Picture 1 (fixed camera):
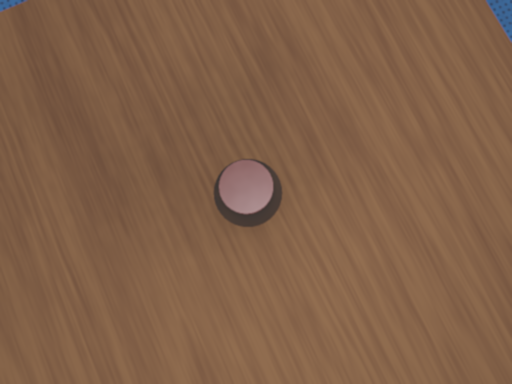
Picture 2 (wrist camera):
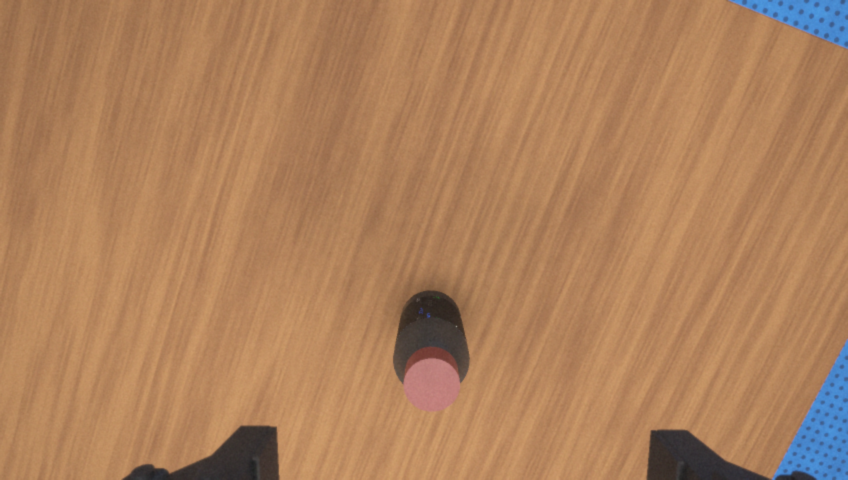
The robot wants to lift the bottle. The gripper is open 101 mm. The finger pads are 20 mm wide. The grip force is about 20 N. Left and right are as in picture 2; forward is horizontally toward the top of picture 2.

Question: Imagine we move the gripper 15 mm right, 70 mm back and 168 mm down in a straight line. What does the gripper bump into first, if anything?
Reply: Nothing
